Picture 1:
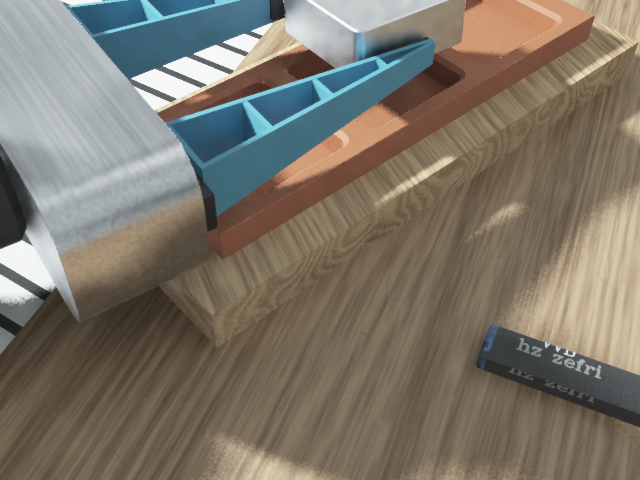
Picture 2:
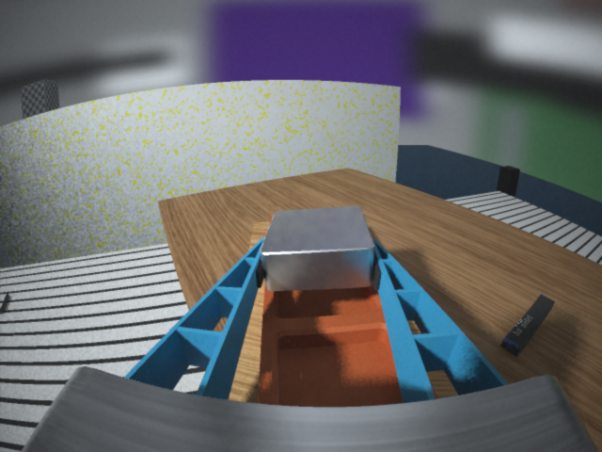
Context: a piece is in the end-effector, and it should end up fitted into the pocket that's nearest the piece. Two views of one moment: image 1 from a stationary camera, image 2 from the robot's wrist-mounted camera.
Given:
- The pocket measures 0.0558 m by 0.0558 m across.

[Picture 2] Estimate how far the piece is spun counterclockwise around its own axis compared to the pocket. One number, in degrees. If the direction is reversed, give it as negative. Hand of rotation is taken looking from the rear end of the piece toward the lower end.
-7.1

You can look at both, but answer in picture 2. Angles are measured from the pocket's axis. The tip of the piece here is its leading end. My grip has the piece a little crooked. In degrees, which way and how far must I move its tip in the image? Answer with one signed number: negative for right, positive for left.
4.2°

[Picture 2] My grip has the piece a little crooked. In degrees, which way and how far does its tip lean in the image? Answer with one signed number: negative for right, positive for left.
-4.2°

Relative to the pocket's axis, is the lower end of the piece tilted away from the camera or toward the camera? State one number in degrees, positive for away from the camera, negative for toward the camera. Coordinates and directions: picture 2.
0.6

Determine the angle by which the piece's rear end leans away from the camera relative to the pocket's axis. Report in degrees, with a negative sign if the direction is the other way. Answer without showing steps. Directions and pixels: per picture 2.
-0.6

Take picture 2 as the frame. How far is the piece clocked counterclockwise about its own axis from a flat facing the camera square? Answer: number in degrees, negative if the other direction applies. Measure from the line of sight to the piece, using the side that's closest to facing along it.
-2.3
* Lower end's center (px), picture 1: (372, 36)
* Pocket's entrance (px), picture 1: (373, 69)
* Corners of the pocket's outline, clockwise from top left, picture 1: (283, 65), (375, 20), (465, 74), (372, 127)
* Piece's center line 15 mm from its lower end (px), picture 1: (372, 2)
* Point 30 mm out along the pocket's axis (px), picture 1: (378, 7)
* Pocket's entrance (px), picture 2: (322, 283)
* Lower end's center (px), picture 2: (319, 261)
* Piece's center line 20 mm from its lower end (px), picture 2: (317, 230)
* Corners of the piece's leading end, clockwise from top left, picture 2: (279, 242), (360, 238), (372, 286), (266, 291)
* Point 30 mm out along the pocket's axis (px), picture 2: (324, 239)
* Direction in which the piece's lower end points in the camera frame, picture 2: [0.08, 0.92, 0.39]
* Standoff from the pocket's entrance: 15.5 mm
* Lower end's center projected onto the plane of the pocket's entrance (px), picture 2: (319, 283)
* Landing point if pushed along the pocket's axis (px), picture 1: (370, 67)

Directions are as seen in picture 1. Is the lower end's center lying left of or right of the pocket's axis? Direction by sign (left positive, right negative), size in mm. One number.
1.7

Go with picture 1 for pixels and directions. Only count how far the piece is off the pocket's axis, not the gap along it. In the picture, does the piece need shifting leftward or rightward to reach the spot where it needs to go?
It needs shifting rightward.

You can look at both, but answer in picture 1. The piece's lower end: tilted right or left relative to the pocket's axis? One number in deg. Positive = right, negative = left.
3.1

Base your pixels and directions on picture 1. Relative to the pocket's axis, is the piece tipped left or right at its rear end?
Left
